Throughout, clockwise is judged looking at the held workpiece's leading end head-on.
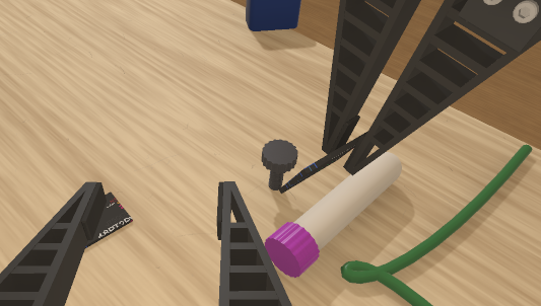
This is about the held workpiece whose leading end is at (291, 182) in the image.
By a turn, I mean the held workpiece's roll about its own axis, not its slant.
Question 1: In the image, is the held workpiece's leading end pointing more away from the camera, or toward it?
Toward
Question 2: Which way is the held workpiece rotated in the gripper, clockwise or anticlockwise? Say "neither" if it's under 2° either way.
Clockwise
